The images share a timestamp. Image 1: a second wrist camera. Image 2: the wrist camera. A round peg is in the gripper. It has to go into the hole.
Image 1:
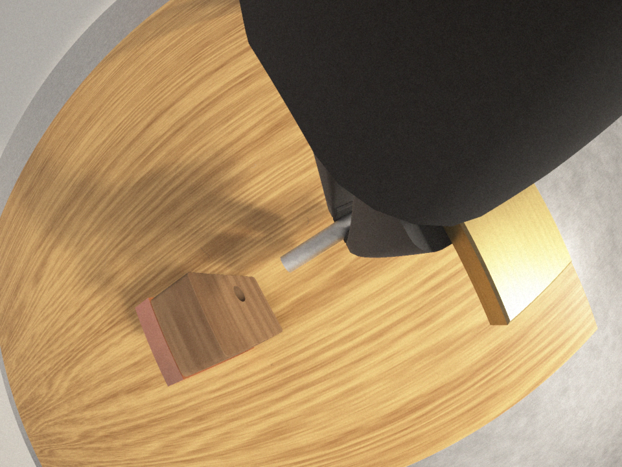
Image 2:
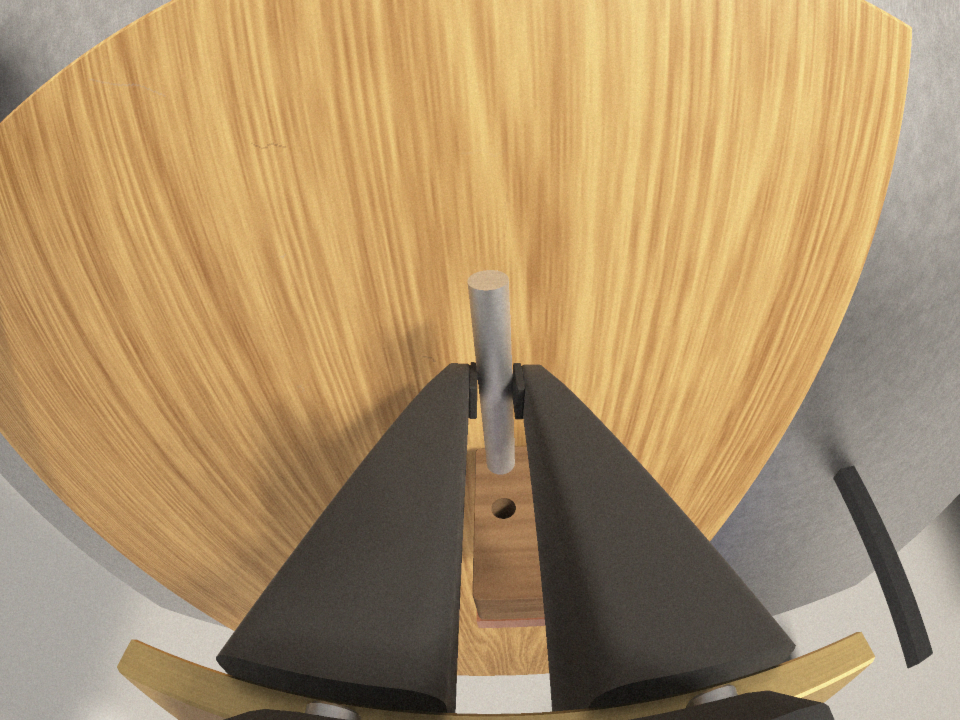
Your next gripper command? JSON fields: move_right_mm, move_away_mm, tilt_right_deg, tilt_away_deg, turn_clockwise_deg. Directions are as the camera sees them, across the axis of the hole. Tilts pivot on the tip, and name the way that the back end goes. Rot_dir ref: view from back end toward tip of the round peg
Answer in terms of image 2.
{"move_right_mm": 0.0, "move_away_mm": 0.1, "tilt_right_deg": 0, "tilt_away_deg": 0, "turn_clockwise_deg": 0}
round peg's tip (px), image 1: (285, 264)
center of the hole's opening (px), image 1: (239, 293)
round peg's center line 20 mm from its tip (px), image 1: (315, 245)
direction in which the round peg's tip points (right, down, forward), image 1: [-0.84, 0.54, 0.12]
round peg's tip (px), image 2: (500, 463)
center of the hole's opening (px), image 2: (503, 508)
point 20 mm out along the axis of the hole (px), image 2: (502, 483)
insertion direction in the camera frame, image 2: [0.07, 0.77, 0.64]
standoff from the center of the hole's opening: 34 mm
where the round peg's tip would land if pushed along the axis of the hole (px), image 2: (503, 508)
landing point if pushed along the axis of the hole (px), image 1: (239, 293)

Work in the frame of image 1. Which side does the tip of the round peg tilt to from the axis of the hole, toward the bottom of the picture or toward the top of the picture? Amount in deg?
0°
